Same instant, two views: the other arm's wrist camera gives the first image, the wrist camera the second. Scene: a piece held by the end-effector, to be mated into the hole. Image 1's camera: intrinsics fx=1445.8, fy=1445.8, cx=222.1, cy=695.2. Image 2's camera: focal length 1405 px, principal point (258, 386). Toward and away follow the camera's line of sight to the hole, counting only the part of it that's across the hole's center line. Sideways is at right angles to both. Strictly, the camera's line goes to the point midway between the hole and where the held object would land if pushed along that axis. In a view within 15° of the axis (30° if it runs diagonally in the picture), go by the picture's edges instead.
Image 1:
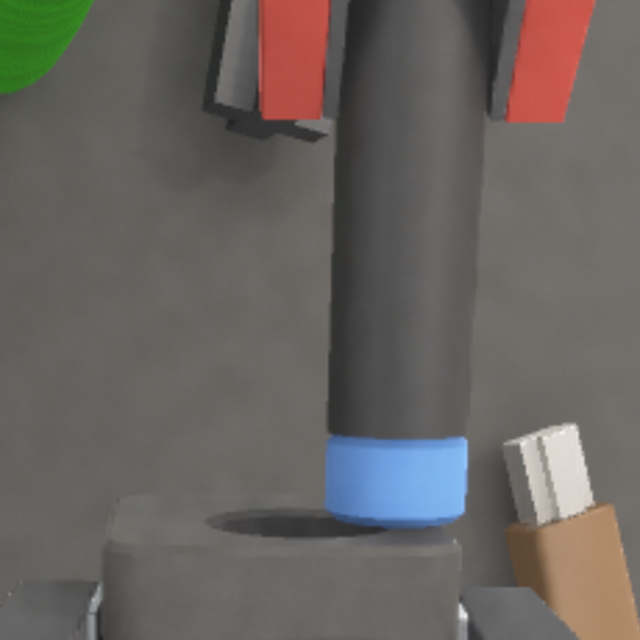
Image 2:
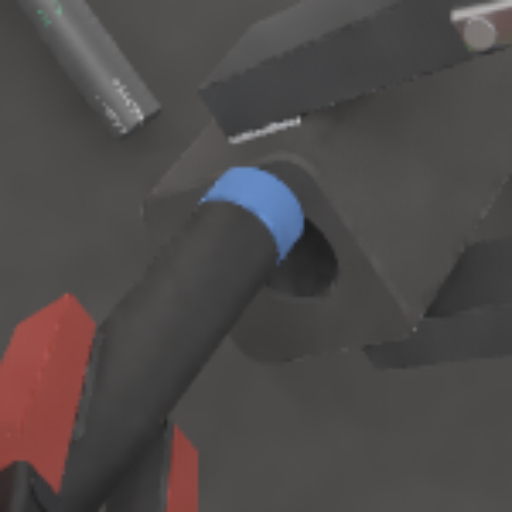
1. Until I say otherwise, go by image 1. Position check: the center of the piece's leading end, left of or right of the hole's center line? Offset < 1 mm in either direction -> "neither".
Right
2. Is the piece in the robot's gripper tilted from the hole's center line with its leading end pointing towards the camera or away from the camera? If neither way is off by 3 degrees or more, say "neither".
neither
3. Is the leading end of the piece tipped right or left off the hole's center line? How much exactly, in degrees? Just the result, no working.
0.0 degrees
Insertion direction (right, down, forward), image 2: [0.46, -0.67, 0.57]
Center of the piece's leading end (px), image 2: (262, 203)
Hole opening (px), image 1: (299, 522)
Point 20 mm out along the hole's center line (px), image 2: (220, 332)
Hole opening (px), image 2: (278, 252)
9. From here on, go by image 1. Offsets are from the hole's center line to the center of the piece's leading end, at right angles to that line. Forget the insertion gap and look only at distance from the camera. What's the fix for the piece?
Move it away from the camera.
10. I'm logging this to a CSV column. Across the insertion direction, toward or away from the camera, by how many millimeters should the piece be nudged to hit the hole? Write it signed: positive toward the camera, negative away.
-3.8
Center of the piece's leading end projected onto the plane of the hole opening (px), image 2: (266, 198)
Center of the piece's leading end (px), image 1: (393, 517)
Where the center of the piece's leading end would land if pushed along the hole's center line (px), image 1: (393, 529)
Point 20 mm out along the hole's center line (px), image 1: (304, 343)
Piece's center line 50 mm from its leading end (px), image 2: (95, 420)
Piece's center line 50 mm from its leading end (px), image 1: (414, 30)
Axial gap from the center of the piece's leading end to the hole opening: 1.4 mm
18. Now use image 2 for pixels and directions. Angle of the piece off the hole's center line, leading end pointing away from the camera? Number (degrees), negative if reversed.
0.0
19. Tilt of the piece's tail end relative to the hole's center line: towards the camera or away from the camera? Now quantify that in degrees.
0.0 degrees
